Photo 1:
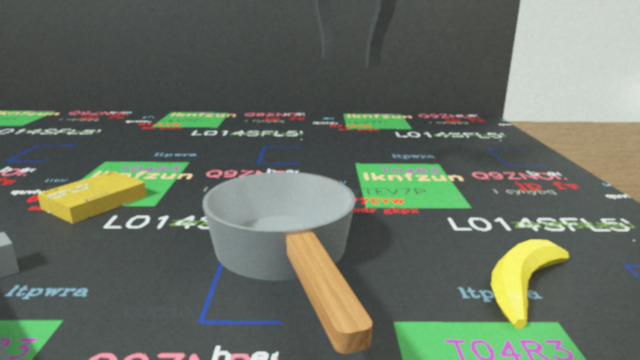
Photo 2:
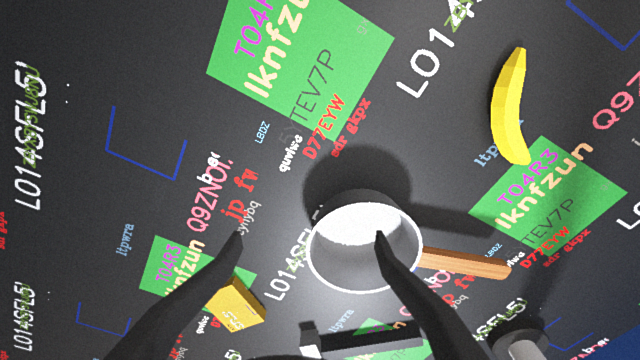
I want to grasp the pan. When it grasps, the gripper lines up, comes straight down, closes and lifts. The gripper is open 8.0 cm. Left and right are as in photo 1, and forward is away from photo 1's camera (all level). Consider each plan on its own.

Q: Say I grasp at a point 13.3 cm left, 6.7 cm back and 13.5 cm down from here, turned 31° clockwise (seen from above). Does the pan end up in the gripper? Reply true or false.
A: false

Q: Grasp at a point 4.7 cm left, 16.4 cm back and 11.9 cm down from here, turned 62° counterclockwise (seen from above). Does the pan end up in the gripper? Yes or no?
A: No

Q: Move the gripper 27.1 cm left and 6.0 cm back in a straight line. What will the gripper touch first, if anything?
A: Nothing

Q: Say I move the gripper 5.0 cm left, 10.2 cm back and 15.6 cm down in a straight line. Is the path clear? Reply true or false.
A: false

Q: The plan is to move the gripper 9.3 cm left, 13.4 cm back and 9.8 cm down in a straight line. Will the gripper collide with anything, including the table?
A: No.

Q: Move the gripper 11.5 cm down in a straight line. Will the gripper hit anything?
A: No
